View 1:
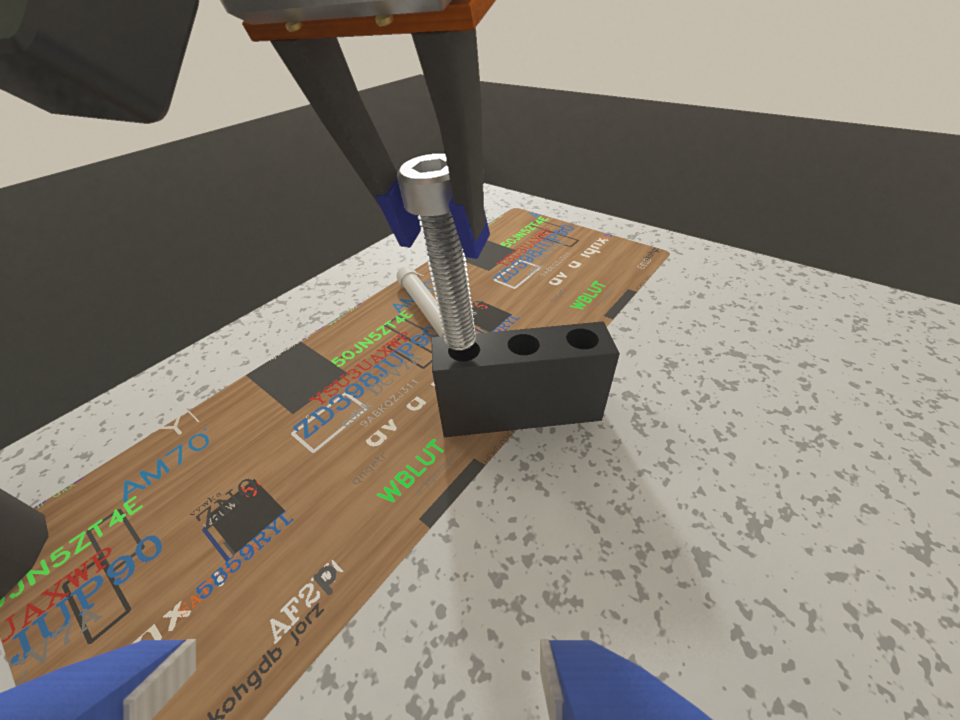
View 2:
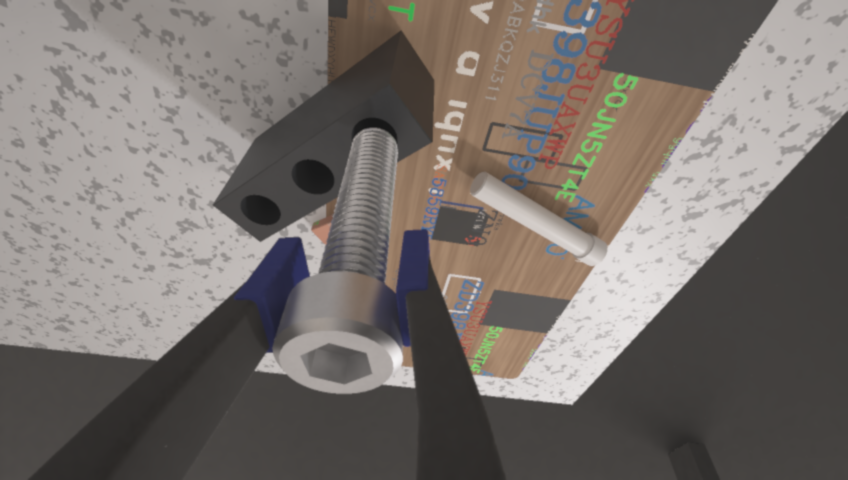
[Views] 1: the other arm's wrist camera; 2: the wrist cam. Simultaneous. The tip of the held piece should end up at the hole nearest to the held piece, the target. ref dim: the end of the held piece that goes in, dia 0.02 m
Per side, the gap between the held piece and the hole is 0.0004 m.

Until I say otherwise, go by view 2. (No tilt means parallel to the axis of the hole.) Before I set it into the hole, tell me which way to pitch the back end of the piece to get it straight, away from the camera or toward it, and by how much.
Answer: Away from the camera by 3°
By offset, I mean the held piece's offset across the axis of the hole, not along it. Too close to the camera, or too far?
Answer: Too close.
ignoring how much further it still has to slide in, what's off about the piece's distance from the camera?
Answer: it's too close
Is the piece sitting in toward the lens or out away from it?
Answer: in
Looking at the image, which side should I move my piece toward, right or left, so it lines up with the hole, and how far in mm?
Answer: Left, 1.2 mm
